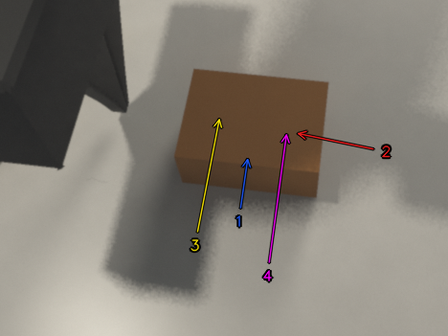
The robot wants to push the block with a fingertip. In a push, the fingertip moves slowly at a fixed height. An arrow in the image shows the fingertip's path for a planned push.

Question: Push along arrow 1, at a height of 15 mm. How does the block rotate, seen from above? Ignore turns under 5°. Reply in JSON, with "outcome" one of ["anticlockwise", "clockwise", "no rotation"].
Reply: {"outcome": "no rotation"}
